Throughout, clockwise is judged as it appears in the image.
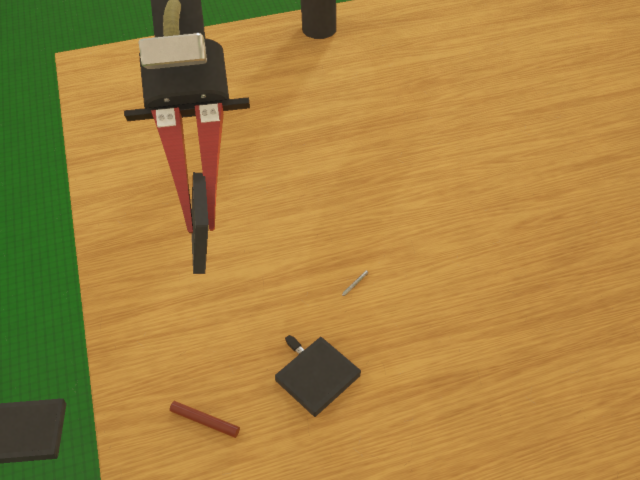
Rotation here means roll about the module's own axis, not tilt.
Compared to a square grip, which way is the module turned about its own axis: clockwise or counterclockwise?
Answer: clockwise
